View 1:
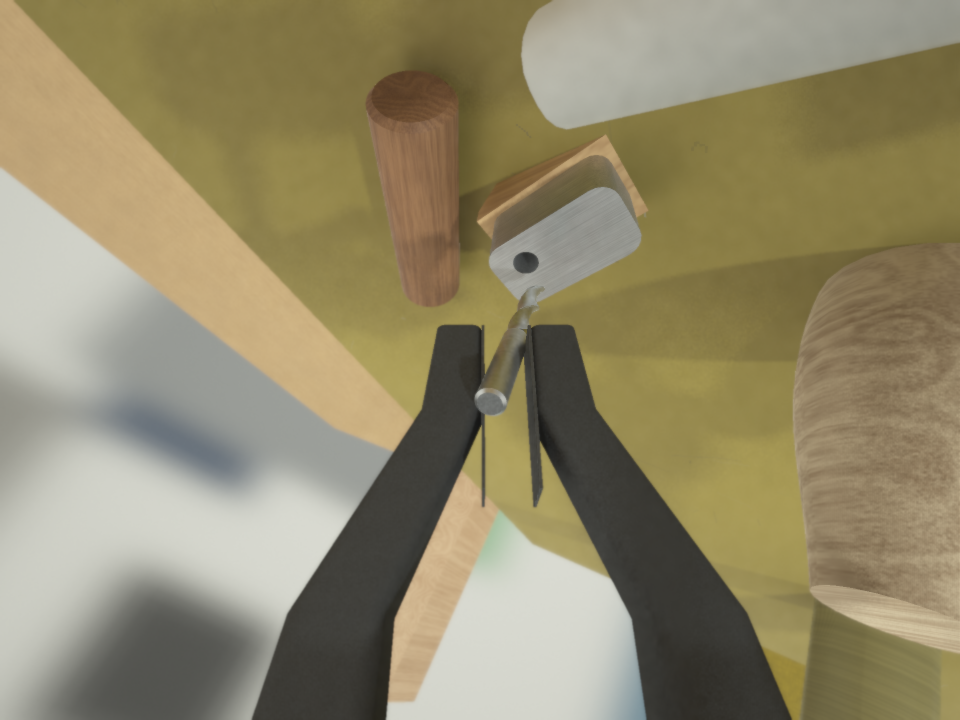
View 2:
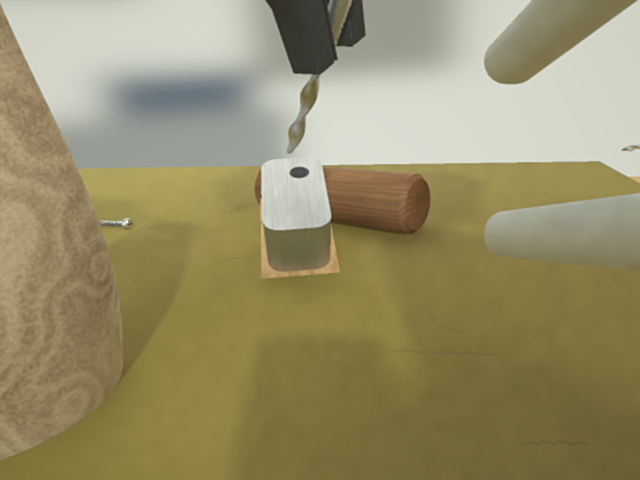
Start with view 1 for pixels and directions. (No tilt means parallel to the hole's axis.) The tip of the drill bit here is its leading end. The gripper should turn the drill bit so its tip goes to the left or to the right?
So the tip goes to the left.
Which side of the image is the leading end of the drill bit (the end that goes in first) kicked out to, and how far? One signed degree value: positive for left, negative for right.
-7°
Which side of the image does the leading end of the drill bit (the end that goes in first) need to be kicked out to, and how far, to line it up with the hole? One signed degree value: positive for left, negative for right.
7°
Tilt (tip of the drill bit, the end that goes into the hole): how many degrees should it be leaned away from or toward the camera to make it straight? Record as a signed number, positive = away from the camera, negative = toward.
-18°
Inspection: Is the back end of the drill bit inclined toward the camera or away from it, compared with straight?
The back end is inclined 18° toward the camera.
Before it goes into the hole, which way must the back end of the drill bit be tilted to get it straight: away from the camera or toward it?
The back end must be tilted 18° away from the camera.
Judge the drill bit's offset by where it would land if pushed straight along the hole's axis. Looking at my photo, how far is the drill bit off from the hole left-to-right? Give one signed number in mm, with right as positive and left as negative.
+2.9 mm
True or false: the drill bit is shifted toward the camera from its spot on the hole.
False
